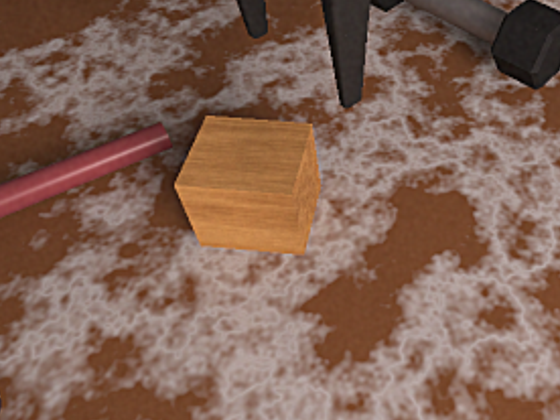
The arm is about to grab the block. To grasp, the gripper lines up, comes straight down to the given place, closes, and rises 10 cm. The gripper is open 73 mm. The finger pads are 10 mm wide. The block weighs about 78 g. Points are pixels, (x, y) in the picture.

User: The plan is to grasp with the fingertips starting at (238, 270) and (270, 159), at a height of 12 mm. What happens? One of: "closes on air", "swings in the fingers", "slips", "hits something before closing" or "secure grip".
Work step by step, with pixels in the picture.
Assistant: Way in: clear.
The fingers overlap it by 38 mm from their tips.
Width at the pads: 47 mm
Once gripped, the pads press on it head-on.
Weight: about 78 g
Center of mass: (255, 185), 1 mm horizontally from the middle of where it's gripped
The pads can hold that.
Answer: secure grip
